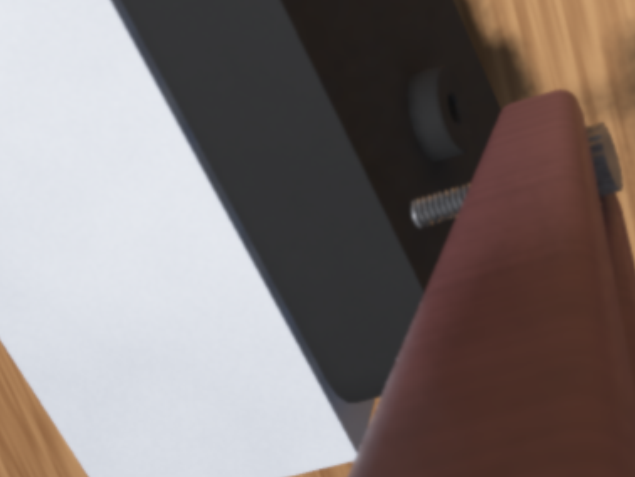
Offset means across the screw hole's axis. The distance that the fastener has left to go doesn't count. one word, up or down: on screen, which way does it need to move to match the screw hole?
up
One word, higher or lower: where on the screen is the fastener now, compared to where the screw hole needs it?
lower
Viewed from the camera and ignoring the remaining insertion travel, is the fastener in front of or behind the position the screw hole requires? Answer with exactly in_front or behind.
in_front
